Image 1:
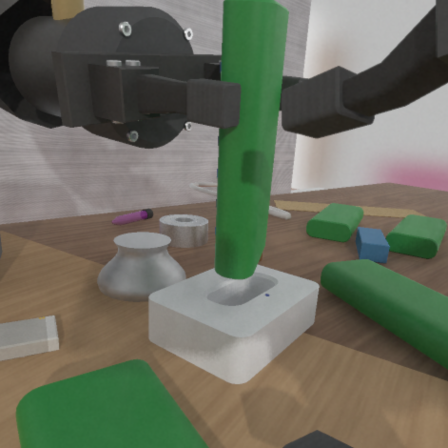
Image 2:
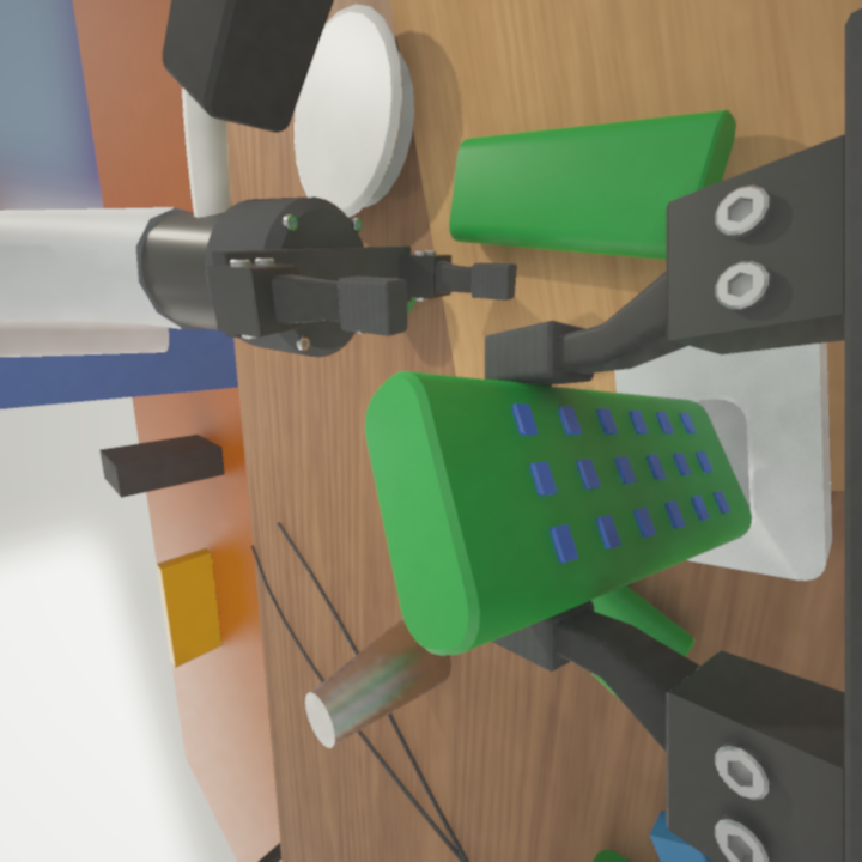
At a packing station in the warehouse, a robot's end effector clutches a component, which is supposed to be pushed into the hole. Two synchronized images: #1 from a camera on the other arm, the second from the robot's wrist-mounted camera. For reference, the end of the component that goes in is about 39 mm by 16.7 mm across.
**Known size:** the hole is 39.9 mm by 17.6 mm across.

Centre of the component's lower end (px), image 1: (241, 257)
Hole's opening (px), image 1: (243, 287)
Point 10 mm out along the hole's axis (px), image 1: (244, 266)
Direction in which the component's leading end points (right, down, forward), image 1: [-0.06, 0.89, 0.46]
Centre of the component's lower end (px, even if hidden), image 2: (697, 469)
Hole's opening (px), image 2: (711, 467)
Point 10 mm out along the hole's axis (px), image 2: (702, 474)
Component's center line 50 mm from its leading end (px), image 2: (594, 482)
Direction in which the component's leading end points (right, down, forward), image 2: [0.78, 0.00, 0.62]
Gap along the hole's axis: 15 mm
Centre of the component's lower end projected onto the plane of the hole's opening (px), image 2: (712, 458)
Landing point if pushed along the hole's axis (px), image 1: (239, 288)
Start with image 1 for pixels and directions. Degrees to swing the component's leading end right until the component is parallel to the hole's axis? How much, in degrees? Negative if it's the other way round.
0
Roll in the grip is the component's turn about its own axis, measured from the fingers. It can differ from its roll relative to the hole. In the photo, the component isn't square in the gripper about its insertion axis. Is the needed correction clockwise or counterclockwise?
Clockwise
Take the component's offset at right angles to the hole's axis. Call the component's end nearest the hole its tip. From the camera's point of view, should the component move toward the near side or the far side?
Toward the far side.
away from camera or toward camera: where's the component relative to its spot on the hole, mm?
toward camera, 2 mm
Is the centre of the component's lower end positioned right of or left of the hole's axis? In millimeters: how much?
Left, 2 mm
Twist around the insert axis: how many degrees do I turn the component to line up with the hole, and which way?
22°, clockwise
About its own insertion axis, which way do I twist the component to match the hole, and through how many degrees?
Clockwise, through 22 degrees.
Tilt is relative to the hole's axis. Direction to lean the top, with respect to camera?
Away from the camera.
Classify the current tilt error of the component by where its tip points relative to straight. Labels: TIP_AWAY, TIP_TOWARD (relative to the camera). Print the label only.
TIP_AWAY
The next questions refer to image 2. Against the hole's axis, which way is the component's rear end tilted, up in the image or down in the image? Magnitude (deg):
Up, 8°
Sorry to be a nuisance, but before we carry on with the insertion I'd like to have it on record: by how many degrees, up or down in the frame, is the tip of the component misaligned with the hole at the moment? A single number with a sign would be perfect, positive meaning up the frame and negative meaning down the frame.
-8°
